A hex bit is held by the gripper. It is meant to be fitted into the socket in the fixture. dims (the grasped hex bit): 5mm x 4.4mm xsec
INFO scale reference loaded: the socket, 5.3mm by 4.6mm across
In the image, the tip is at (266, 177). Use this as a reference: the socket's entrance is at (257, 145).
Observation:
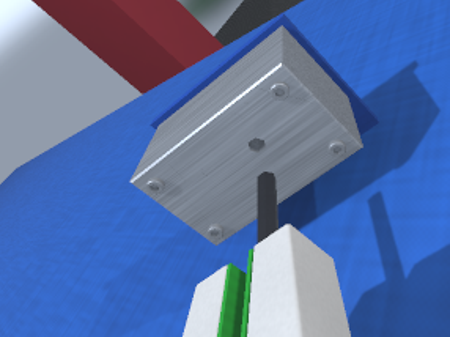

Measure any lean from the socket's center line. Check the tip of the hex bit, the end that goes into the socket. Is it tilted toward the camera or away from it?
Toward the camera

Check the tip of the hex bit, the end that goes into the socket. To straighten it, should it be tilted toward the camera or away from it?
Away from it

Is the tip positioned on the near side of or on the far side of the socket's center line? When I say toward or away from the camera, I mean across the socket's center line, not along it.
Far side

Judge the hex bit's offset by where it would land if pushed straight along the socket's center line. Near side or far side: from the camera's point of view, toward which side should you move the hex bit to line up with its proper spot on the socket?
Near side
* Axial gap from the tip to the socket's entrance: 9 mm
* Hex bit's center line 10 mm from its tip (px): (267, 209)
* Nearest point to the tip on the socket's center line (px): (254, 167)
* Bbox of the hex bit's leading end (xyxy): [257, 170, 275, 183]
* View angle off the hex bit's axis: 46°
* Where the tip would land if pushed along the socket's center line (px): (268, 154)
